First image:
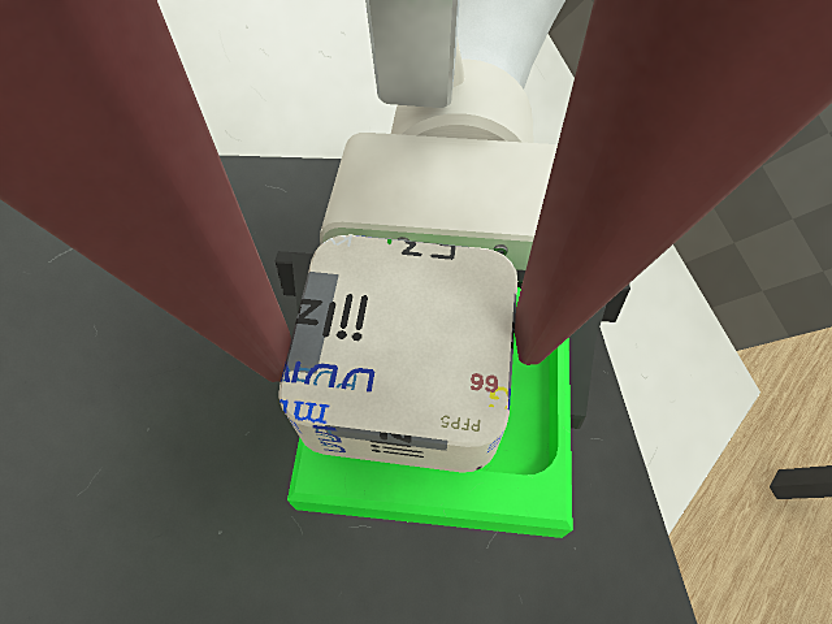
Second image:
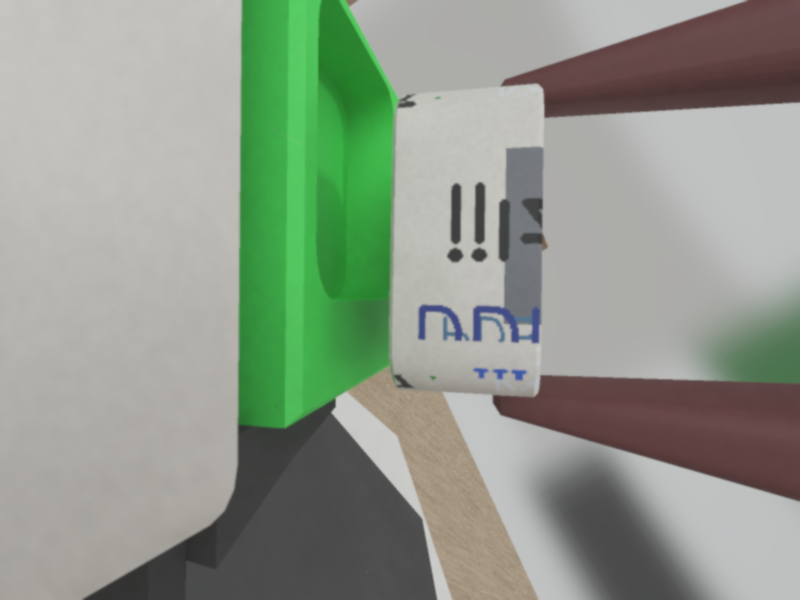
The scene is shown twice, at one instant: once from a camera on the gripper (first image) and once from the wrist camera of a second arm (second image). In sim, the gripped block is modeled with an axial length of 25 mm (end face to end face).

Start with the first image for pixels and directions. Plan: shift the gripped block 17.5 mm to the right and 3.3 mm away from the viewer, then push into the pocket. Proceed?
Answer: Yes. It's already straight, so go ahead.
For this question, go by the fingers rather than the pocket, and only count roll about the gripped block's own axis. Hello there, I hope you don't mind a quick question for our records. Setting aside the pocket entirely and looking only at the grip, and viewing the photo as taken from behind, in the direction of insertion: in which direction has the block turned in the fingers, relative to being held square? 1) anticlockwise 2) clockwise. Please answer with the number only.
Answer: 2
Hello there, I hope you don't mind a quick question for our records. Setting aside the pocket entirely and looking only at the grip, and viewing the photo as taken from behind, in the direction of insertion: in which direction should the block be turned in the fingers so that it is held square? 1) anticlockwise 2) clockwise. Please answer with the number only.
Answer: 1
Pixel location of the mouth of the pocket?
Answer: (465, 377)
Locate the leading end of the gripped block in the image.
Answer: (405, 369)
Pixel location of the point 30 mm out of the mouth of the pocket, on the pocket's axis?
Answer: (472, 333)
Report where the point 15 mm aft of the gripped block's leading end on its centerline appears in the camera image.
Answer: (404, 346)
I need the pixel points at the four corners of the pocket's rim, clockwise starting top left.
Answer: (385, 292), (556, 306), (558, 478), (361, 458)
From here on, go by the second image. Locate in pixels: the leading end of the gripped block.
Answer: (418, 254)
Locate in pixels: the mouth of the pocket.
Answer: (365, 175)
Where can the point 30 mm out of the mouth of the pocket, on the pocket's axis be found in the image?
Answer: (504, 168)
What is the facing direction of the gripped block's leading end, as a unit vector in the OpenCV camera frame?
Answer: [-0.98, -0.01, 0.22]
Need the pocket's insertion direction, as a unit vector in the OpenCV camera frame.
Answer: [-0.98, -0.01, 0.22]
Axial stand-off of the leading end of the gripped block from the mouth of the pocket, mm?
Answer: 11.4 mm
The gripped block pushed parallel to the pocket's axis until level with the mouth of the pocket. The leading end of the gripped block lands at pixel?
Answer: (369, 255)
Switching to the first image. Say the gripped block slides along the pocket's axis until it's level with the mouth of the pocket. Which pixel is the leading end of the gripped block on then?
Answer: (406, 384)
